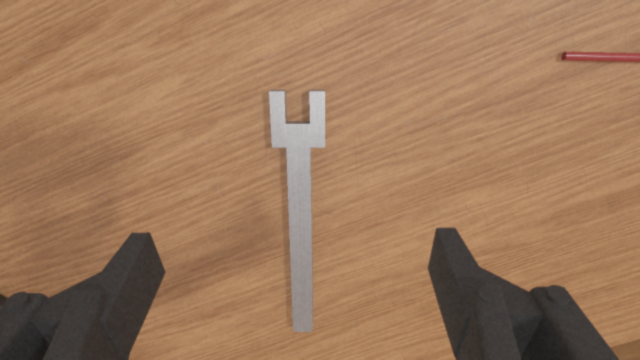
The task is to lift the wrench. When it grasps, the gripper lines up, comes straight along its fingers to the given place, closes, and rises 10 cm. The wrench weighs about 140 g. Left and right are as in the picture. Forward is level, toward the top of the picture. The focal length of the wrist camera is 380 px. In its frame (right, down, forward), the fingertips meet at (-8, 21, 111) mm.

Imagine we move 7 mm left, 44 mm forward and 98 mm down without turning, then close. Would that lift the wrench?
No
